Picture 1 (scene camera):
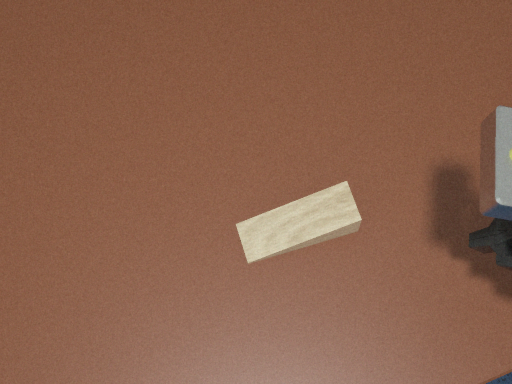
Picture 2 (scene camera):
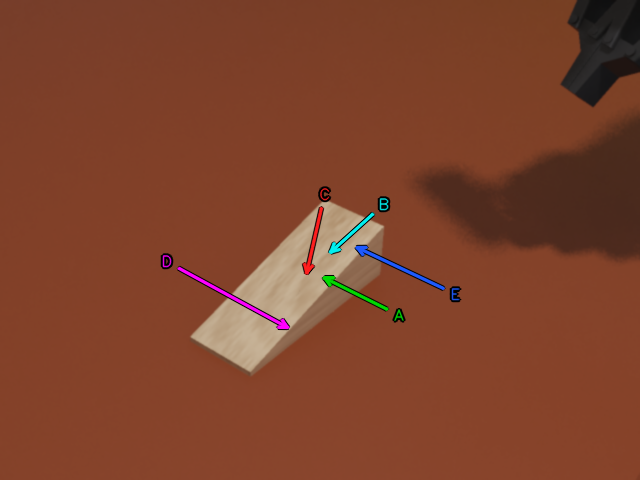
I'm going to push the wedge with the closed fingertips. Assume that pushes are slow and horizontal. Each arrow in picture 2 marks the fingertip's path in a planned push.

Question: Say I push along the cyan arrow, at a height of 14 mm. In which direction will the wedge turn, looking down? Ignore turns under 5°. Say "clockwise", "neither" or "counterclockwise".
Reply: neither
